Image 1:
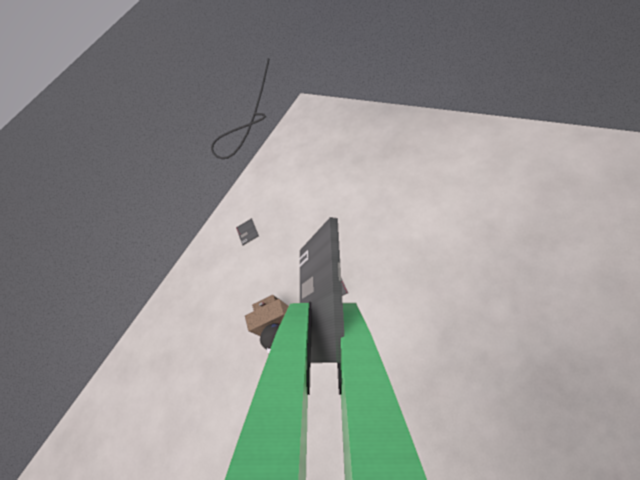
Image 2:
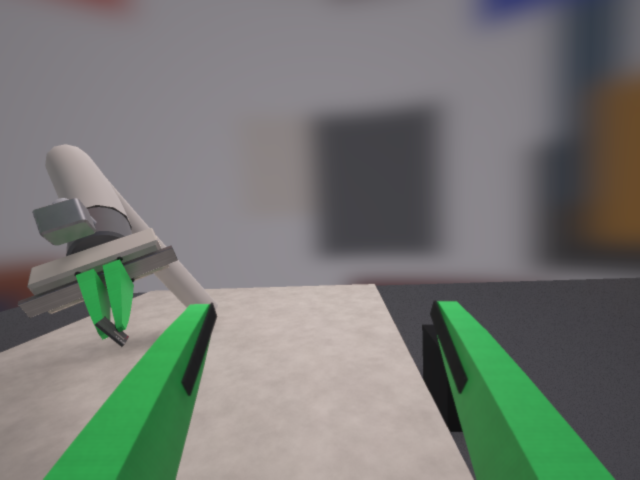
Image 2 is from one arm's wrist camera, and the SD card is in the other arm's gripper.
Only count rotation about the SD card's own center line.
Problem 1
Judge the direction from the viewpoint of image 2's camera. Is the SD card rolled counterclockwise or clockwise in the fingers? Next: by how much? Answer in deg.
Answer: counterclockwise, 21°
